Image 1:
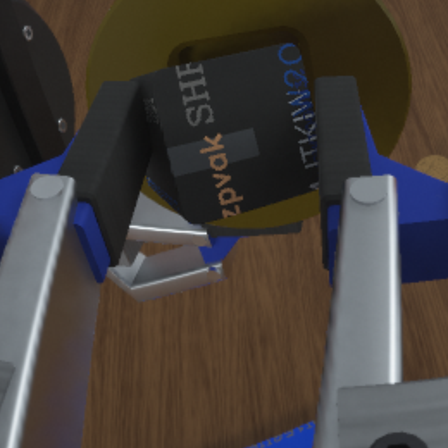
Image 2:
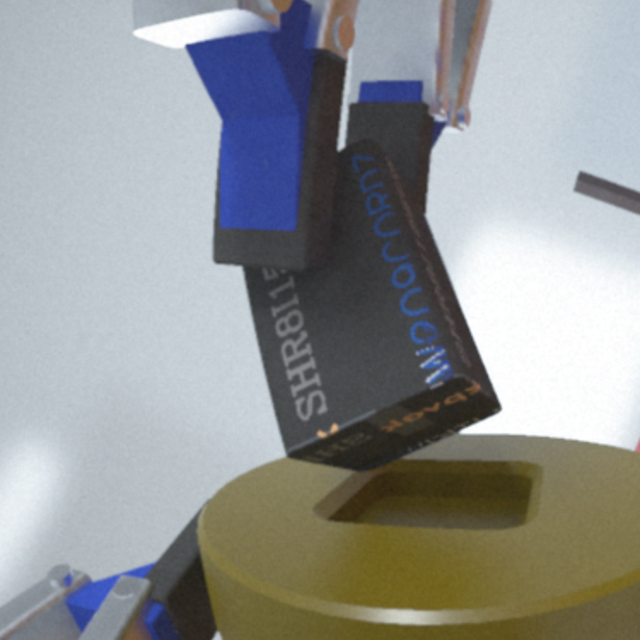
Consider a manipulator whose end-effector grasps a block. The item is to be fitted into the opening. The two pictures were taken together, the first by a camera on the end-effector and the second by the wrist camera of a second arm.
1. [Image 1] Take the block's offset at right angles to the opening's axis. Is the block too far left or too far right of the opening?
left
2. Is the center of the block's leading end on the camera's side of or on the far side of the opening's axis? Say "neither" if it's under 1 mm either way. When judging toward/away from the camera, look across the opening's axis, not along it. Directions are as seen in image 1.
Far side
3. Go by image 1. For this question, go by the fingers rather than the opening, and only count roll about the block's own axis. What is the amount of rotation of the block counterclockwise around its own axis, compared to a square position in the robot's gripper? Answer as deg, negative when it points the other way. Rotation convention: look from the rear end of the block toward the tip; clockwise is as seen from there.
12
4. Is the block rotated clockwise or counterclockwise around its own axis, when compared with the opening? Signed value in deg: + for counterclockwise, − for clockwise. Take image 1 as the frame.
-1
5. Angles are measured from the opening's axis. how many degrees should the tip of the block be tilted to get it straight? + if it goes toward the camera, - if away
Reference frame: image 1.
+29°
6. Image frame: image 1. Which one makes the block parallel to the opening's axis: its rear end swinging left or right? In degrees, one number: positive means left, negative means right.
15
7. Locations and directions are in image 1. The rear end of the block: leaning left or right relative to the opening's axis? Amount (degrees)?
Right, 15 deg
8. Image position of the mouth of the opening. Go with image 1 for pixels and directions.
(246, 97)
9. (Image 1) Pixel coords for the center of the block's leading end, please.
(192, 124)
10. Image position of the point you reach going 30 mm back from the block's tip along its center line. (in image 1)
(228, 130)
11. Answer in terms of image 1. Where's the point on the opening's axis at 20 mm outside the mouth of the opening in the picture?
(247, 141)
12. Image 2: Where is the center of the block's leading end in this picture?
(404, 433)
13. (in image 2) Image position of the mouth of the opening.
(437, 488)
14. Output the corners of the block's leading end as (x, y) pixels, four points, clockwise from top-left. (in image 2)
(279, 457), (461, 374), (507, 411), (365, 473)
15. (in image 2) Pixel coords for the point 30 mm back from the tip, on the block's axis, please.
(346, 255)
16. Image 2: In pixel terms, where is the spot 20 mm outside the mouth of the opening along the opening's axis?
(431, 364)
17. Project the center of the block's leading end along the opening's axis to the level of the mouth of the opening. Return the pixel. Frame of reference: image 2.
(409, 514)
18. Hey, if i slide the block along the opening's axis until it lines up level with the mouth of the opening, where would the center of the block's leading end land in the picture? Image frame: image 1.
(195, 100)
